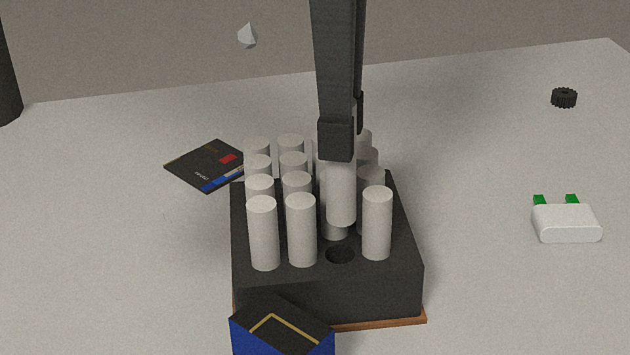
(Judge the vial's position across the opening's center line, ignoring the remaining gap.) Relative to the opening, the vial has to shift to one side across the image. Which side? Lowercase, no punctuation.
left
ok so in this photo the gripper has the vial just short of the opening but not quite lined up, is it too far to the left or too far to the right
too far to the right
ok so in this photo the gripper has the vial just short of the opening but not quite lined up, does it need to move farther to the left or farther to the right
farther to the left
